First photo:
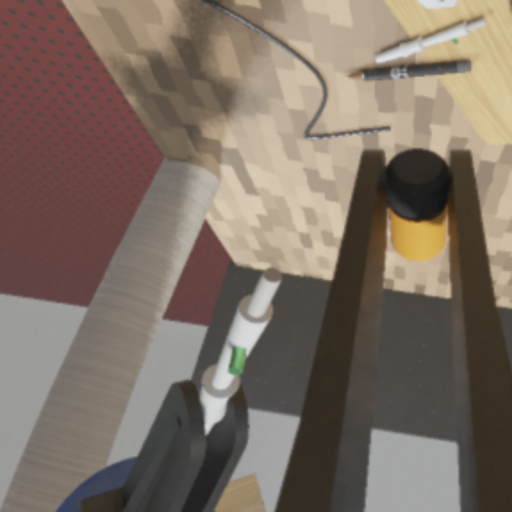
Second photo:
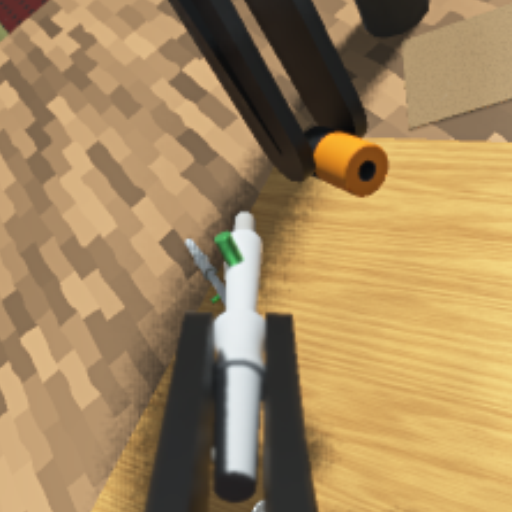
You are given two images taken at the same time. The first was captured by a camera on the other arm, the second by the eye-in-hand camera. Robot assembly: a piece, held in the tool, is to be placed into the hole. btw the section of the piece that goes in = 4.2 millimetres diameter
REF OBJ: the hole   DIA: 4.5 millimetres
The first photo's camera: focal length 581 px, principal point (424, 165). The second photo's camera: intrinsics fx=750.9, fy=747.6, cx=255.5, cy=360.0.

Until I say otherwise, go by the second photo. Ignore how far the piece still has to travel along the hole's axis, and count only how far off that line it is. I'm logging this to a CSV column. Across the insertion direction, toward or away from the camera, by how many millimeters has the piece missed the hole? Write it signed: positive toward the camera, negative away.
24.2
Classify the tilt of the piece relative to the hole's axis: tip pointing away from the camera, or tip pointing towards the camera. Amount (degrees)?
Away, 21°
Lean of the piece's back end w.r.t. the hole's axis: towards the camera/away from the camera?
Towards
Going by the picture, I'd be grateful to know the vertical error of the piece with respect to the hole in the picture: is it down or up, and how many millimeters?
Down, 21.7 mm
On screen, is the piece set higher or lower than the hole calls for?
lower
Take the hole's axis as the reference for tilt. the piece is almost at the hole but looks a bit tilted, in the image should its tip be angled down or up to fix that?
its tip should be angled down.
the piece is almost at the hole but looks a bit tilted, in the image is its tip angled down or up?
its tip is angled up.
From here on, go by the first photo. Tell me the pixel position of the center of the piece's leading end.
(272, 275)
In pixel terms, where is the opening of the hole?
(418, 239)
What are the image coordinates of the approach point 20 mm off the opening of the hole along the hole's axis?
(419, 286)
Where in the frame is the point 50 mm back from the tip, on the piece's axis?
(217, 387)
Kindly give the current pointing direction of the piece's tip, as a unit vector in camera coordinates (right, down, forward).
[0.44, -0.70, -0.57]
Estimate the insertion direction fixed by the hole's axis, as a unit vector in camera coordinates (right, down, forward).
[0.00, -0.68, -0.73]
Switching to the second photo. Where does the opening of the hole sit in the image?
(367, 171)
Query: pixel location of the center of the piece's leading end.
(244, 220)
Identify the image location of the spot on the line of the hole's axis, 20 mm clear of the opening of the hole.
(420, 192)
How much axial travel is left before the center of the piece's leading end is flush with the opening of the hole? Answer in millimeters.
1.0 mm
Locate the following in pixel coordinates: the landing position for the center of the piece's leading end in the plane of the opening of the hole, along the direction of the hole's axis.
(242, 219)
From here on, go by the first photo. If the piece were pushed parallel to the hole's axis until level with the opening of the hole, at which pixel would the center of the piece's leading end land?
(271, 272)
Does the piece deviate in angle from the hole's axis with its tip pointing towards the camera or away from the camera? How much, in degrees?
Away, 1°
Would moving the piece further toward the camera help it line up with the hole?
No
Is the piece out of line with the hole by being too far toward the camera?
Yes
